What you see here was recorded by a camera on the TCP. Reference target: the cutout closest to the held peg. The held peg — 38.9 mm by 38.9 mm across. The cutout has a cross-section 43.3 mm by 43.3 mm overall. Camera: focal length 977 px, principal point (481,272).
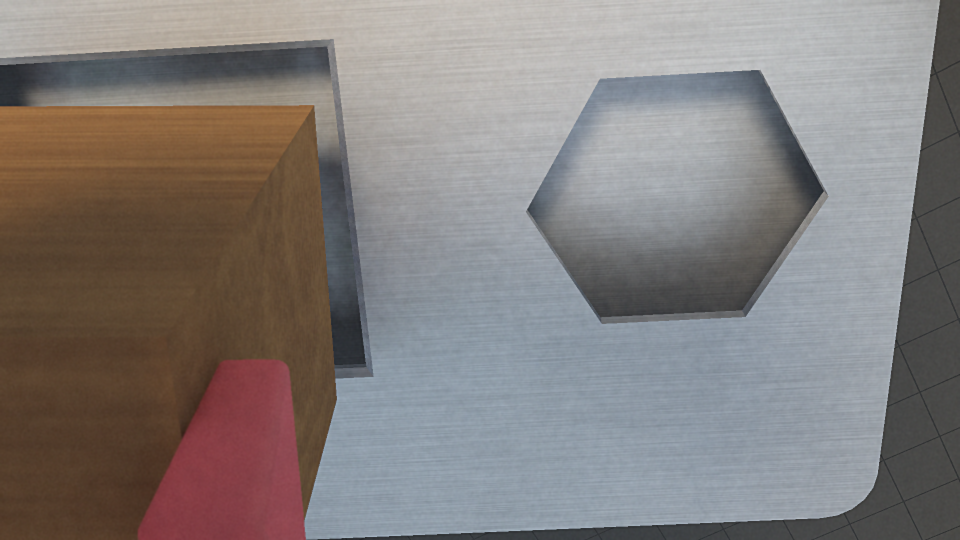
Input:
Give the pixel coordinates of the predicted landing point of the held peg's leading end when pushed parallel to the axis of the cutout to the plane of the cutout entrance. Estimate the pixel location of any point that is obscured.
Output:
(180,244)
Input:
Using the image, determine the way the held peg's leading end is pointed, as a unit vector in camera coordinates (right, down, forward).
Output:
[0.01, -0.41, 0.91]
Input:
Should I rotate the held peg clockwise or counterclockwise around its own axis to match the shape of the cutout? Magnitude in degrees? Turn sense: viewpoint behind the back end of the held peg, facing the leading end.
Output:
counterclockwise, 3°
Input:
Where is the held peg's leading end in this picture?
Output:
(166,262)
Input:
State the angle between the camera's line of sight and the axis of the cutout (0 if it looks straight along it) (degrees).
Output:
28°
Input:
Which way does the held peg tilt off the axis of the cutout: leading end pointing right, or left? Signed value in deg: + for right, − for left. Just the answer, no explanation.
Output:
0
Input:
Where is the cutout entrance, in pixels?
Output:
(177,229)
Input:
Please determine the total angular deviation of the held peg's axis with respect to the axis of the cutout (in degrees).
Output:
0°
